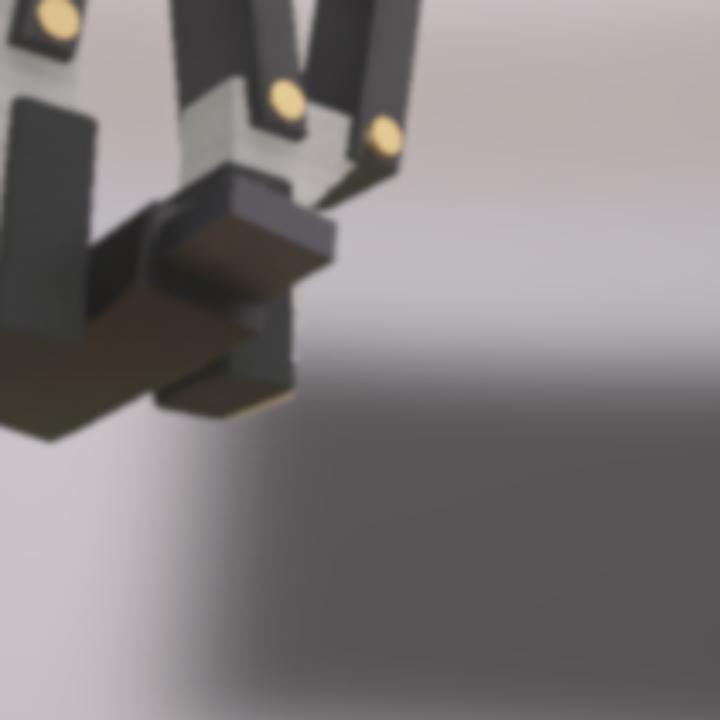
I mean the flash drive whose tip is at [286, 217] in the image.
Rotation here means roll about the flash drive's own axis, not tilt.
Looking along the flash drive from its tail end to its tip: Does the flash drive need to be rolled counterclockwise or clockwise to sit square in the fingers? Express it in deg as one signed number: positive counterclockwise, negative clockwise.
-9

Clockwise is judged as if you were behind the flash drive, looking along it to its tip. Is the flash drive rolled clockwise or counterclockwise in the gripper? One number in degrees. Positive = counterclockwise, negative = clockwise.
9

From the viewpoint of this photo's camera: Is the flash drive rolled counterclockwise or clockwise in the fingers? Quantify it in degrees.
clockwise, 9°

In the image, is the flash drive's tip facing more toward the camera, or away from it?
toward
